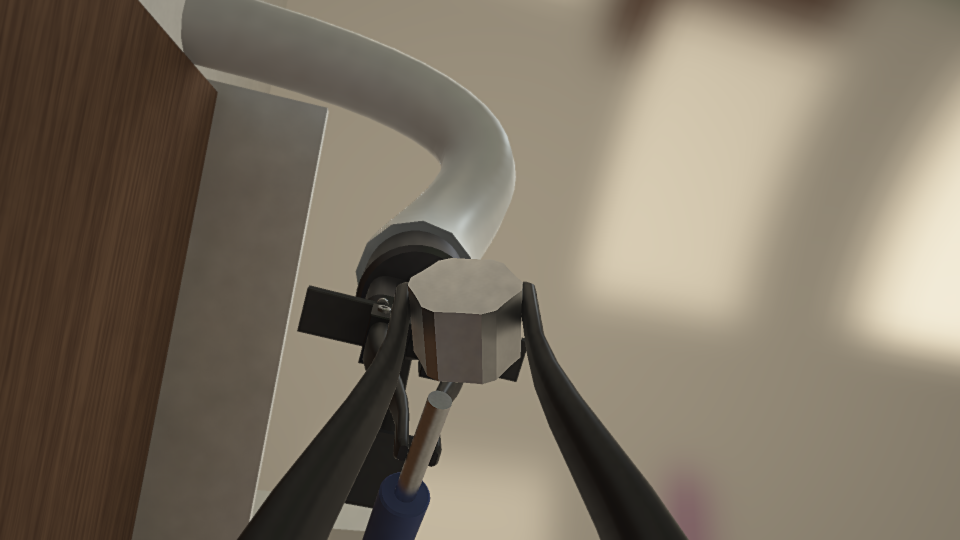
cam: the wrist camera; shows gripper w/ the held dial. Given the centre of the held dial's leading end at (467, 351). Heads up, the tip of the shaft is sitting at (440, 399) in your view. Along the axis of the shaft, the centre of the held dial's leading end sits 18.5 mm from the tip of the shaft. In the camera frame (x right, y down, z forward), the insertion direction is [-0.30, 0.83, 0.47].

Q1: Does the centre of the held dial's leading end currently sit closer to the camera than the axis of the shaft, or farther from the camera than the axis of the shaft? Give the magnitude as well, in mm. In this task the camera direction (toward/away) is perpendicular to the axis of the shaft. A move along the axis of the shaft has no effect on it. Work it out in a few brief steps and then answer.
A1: Leading end at (467, 351), shaft at (440, 399)
Gap along the axis ≈ 18.5 mm
Pushed straight on, it lands at (443, 413)
Its miss has a component of 11.5 px closer to the camera
Scale that way ≈ 3.08 px/mm
Offset = 11.5 / 3.08 = 3.7 mm
Answer: 3.7 mm closer

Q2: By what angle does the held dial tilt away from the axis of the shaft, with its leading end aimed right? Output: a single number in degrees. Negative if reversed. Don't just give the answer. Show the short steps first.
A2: Leading end at (467, 351)
10 mm back along its center line: (466, 310)
If it were straight, that would be at (481, 313)
The difference has a component of 15.6 px left
At about 5.01 px/mm, that's 15.6 / 5.01 = 3.1 mm
Its tail end leans asin(3.1 / 10) = 18° that way, so its leading end points right
Answer: 18

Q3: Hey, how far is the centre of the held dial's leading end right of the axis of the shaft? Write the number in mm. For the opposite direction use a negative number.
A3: 1.8
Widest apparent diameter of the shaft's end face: 25 px
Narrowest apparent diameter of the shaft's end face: 17 px
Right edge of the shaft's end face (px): (451, 404)
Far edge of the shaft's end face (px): (443, 391)
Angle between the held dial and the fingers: 92°
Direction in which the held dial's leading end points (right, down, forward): [0.01, 0.87, 0.49]
